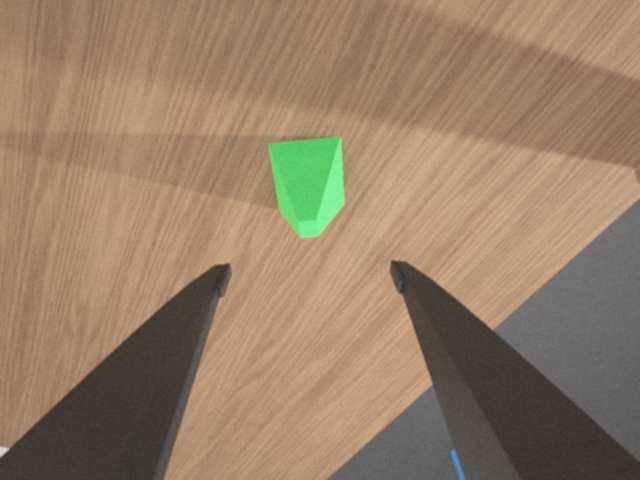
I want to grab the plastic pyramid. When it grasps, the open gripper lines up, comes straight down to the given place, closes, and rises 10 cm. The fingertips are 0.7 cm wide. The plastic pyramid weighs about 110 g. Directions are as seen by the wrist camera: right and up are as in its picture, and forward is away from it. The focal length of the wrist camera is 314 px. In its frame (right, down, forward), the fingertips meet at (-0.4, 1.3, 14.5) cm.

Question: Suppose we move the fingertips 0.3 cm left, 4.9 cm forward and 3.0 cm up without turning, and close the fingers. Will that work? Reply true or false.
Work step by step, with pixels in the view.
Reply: Open fingertips: (249, 213) and (367, 211)
Their height above the table: 7.3 cm
Way in: clear.
The fingers overlap it by 2.3 cm from their tips.
Width at the pads: 2.1 cm
Once gripped, the pads press on it about 15° from head-on.
Weight: about 110 g
Center of mass: (308, 187), 0.1 cm horizontally from the middle of where it's gripped
The pads can hold that.
Answer: true

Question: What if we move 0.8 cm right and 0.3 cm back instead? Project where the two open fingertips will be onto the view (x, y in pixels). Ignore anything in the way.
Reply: (246, 268) and (408, 265)

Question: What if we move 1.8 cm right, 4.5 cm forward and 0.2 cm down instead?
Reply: (282, 265) and (403, 262)

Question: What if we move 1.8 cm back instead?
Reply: (218, 272) and (399, 269)

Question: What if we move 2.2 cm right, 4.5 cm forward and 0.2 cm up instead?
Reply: (290, 258) and (410, 255)

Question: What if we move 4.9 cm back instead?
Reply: (187, 283) and (426, 278)

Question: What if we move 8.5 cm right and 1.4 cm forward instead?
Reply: (409, 266) and (550, 263)

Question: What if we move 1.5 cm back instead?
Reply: (221, 271) and (397, 267)

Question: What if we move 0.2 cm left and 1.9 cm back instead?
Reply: (212, 273) and (394, 269)
